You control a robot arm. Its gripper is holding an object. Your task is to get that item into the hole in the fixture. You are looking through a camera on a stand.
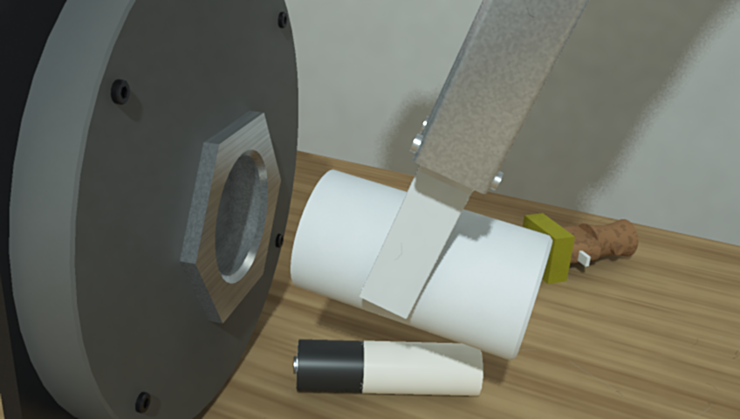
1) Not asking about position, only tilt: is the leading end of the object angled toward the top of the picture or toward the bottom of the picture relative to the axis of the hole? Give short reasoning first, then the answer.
Leading end at (316, 228)
50 mm back along its center line: (466, 277)
If it were straight, that would be at (471, 253)
The difference has a component of 23.7 px toward the bottom of the picture
At about 3.26 px/mm, that's 23.7 / 3.26 = 7.3 mm
Its back end leans asin(7.3 / 50) = 8° that way, so its leading end points toward the top of the picture
Final answer: up
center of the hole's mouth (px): (243, 216)
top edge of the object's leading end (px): (335, 170)
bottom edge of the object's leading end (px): (298, 286)
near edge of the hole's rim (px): (220, 212)
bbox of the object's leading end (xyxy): [290, 169, 340, 286]
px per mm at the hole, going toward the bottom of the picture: 3.1
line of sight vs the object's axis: 74°
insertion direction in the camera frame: [-0.97, -0.15, 0.20]
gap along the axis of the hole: 24.0 mm
